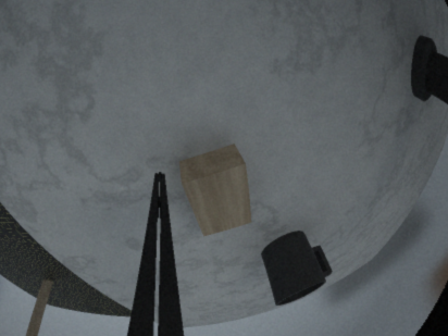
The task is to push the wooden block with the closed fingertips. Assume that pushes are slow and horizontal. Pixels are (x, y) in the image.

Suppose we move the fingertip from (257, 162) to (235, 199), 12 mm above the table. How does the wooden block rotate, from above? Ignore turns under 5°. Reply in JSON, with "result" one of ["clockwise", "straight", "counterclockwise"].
{"result": "clockwise"}
